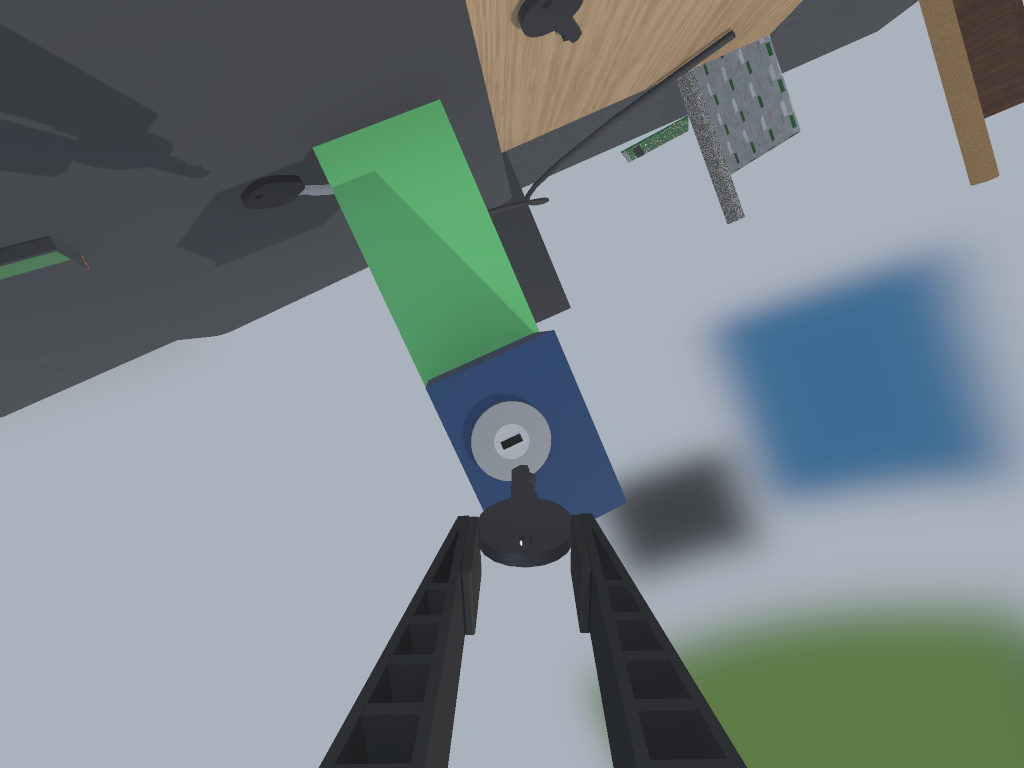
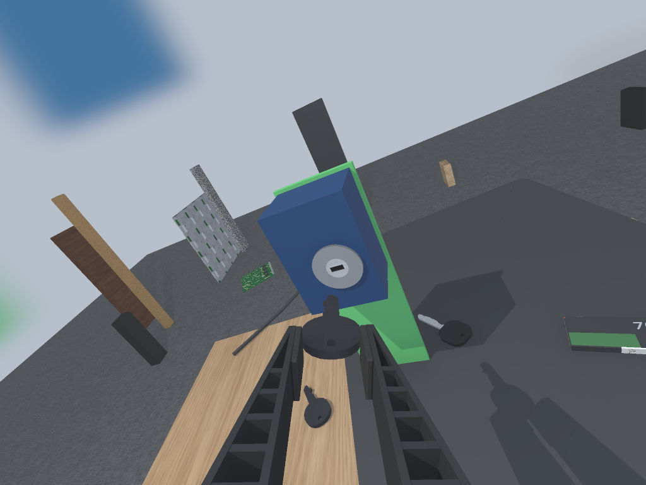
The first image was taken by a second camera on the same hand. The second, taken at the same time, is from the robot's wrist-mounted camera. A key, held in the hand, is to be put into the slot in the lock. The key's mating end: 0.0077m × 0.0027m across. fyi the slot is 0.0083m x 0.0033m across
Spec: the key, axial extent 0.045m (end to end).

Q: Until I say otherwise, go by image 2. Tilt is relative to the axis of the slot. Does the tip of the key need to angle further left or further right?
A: Further right

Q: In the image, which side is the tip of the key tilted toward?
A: Left

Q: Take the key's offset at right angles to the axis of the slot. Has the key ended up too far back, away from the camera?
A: No

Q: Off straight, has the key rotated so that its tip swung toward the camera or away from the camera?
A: Away from the camera

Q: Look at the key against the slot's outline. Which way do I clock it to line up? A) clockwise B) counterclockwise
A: B
